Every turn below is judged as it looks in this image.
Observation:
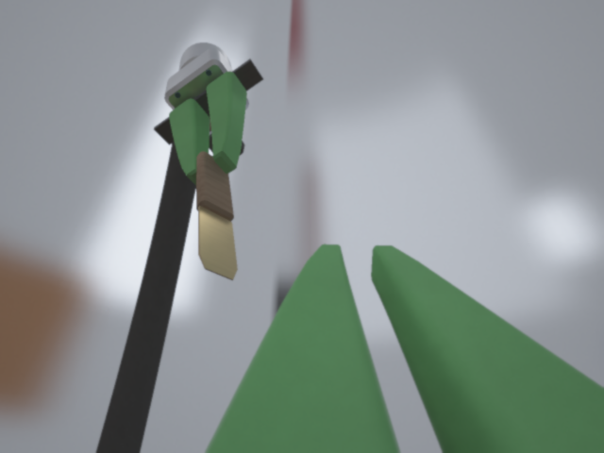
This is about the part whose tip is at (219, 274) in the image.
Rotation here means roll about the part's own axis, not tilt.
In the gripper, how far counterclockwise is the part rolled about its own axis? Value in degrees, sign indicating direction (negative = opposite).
18
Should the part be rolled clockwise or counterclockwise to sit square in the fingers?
clockwise
